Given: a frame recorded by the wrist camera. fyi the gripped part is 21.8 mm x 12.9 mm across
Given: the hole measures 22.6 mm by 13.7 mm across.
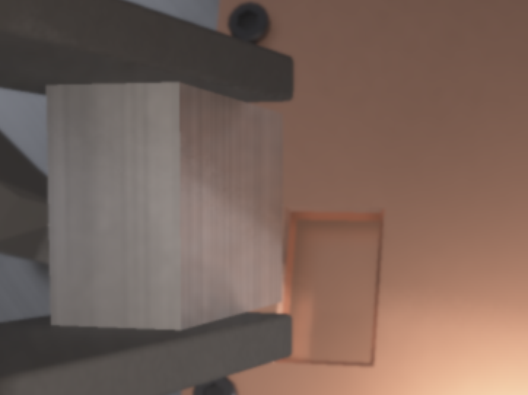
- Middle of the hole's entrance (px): (329, 284)
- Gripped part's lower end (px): (230, 208)
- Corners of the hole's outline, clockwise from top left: (289, 210), (379, 211), (369, 362), (277, 358)
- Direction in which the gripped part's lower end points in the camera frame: [0.24, -0.10, 0.96]
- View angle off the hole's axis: 17°
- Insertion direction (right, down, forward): [0.17, 0.19, 0.97]
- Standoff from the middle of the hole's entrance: 34.6 mm
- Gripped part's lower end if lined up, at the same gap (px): (275, 217)
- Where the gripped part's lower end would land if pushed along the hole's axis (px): (292, 276)

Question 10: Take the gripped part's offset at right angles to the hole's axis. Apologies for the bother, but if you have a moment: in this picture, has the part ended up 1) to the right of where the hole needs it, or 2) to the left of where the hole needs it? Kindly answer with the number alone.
2

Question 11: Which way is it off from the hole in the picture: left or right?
Left

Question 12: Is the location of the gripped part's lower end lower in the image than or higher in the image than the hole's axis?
Higher

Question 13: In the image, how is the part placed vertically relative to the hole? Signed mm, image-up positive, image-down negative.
+1.5 mm

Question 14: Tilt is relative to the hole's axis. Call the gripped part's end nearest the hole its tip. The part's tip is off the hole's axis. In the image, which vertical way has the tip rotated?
Up

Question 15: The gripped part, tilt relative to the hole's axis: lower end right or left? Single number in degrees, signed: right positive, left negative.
4

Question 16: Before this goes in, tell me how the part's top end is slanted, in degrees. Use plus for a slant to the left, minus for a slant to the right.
+4°
